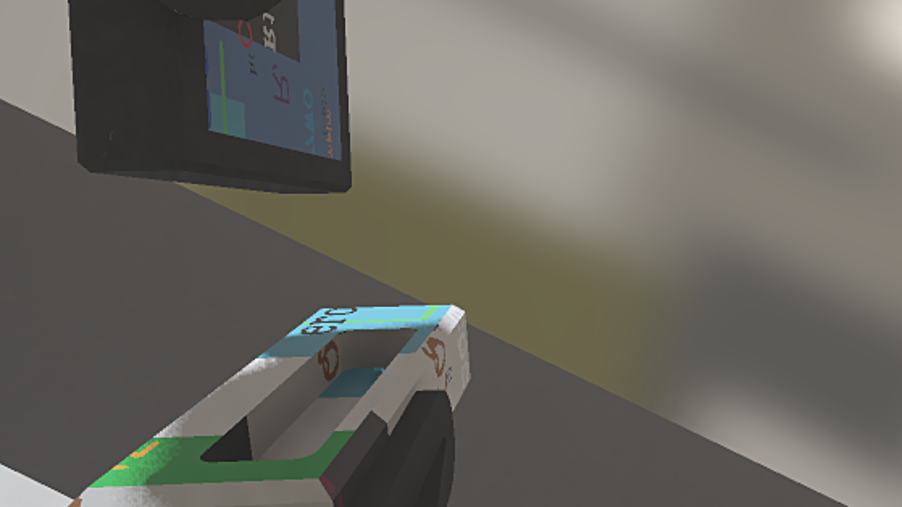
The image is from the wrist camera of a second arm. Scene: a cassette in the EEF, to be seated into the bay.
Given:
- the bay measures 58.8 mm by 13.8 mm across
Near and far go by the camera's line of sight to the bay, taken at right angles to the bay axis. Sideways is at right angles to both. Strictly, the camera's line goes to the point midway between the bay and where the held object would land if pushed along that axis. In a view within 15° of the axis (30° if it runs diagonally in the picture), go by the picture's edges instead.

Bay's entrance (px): [329, 381]
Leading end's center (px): [243, 184]
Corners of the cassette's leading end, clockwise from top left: [86, 172], [179, 170], [346, 192], [286, 194]
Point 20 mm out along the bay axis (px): [314, 248]
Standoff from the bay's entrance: 29 mm
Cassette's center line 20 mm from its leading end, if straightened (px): [224, 38]
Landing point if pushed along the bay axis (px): [268, 382]
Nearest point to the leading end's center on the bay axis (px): [307, 183]

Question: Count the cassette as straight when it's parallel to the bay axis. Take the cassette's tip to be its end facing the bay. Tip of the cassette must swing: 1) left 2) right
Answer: 2

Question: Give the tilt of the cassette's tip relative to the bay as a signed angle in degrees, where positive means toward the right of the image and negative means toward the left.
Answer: -4°

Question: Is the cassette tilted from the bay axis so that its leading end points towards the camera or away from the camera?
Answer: Towards

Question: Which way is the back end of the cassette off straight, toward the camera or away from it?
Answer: Away from the camera, by 9°.

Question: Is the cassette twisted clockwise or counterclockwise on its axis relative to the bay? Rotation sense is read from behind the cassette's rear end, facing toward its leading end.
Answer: Clockwise

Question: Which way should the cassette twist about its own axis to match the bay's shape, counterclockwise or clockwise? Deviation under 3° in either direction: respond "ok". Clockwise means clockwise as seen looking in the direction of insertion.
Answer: ok
